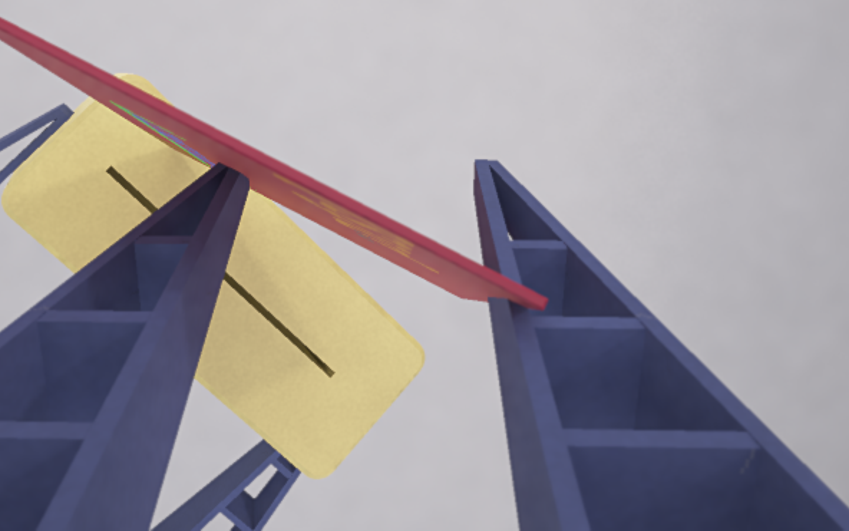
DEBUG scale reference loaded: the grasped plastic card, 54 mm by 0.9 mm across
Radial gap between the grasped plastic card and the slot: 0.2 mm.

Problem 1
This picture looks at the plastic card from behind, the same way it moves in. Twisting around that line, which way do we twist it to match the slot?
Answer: Clockwise.
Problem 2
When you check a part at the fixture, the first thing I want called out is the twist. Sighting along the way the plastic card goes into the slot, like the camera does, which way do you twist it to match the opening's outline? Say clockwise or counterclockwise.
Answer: clockwise
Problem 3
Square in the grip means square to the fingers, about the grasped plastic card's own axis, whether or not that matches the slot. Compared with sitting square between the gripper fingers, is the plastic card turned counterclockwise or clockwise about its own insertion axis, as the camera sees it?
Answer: Clockwise
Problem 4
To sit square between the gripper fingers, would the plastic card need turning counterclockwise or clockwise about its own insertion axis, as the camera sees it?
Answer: Counterclockwise
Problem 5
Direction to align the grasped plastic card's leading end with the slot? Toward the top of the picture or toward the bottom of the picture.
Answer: down
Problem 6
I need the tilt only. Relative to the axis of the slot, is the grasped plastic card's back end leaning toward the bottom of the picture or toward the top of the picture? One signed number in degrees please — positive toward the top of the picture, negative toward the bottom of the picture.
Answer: 13.6
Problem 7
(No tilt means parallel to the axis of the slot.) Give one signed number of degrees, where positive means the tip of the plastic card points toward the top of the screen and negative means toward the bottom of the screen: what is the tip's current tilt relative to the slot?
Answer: -13.6
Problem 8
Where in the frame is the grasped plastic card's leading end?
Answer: [315, 219]
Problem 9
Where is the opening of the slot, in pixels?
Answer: [225, 276]
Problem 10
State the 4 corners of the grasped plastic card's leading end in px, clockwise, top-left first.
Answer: [182, 147], [455, 289], [453, 294], [179, 152]
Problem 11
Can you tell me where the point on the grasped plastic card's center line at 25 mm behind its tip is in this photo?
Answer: [300, 206]
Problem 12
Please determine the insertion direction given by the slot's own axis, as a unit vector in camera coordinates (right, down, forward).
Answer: [-0.32, -0.03, 0.95]
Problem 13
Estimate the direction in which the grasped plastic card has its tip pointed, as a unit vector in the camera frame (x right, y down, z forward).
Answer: [0.01, 0.20, 0.98]
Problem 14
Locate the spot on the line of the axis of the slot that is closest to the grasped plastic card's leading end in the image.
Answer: [235, 290]
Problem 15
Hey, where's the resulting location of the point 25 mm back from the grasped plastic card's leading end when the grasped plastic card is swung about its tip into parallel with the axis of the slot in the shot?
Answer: [359, 247]
